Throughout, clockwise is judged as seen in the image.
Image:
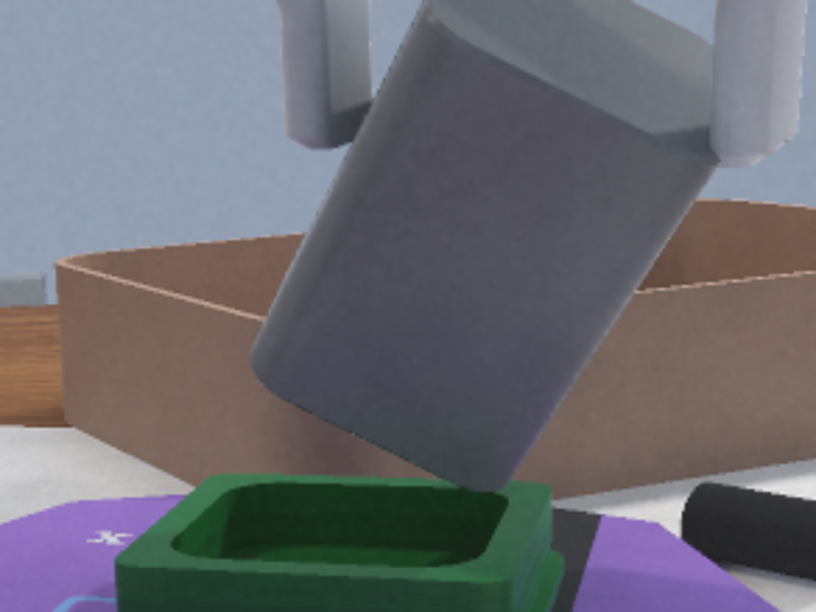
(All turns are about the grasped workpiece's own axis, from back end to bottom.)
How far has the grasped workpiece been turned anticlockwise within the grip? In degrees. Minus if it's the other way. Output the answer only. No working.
21
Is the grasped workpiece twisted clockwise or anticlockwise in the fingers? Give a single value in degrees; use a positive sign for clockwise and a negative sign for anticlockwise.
-21
